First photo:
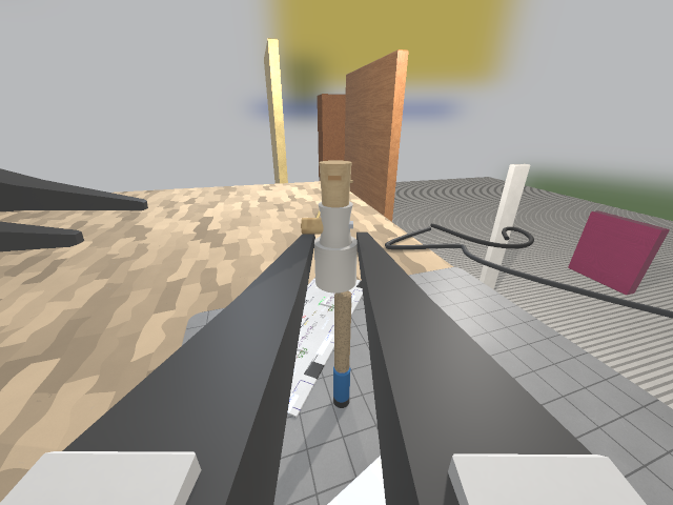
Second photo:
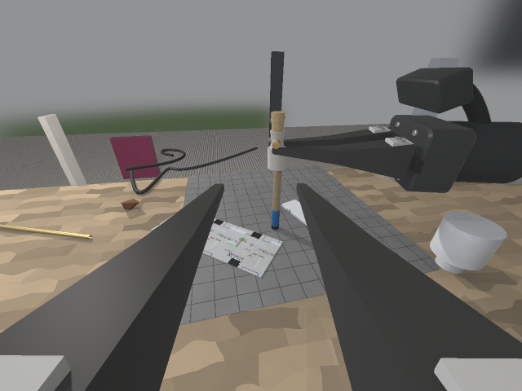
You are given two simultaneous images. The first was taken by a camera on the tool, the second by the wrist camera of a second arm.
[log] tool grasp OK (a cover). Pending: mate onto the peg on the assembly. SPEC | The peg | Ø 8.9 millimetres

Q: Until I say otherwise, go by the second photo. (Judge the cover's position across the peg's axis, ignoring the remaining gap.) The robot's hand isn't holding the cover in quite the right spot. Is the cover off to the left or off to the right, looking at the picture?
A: It's off to the left.
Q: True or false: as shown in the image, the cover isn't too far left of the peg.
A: False
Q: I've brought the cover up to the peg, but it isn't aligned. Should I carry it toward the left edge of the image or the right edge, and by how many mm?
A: The right edge, 1.5 mm
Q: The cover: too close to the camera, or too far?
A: Too close
